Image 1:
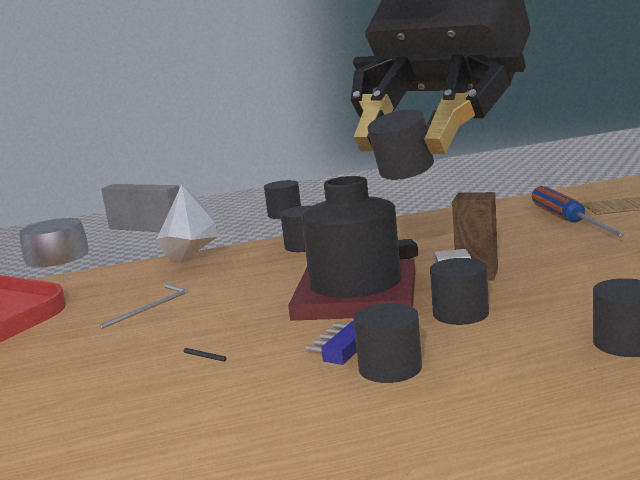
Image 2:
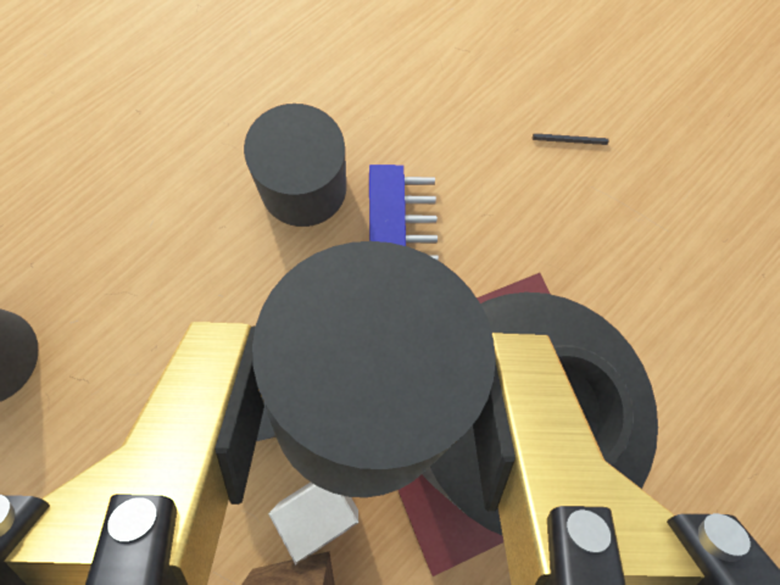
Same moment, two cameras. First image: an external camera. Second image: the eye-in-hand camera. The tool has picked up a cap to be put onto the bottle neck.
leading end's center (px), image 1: [406, 167]
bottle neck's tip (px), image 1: [345, 180]
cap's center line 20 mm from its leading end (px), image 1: [399, 137]
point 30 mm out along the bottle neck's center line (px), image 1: [340, 134]
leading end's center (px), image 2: [362, 403]
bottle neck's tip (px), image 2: [570, 409]
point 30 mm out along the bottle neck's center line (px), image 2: [646, 406]
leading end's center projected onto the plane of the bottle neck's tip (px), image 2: [361, 404]
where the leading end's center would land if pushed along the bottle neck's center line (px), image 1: [407, 182]
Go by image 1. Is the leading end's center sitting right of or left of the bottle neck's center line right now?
right
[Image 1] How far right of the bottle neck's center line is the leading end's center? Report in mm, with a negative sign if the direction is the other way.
+38.9
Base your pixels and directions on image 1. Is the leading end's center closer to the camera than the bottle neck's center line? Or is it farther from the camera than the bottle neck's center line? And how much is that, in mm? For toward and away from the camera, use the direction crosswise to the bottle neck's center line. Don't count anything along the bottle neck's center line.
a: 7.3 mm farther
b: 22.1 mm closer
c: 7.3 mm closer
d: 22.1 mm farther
b
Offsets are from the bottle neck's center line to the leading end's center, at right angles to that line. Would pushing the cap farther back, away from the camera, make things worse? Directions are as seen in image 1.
No
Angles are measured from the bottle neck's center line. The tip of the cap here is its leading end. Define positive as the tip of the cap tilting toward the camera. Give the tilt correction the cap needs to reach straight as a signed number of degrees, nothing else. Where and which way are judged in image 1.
11.1
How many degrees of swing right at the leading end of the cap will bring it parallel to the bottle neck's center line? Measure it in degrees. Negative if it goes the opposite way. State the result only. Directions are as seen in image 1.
-9.3
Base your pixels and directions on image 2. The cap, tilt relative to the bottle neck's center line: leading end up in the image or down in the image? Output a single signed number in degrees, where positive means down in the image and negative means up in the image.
+14.1
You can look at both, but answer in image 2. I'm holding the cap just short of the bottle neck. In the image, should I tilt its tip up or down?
Up
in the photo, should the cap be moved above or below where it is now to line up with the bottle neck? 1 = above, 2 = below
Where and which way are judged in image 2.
2
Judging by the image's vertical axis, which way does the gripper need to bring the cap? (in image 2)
Down
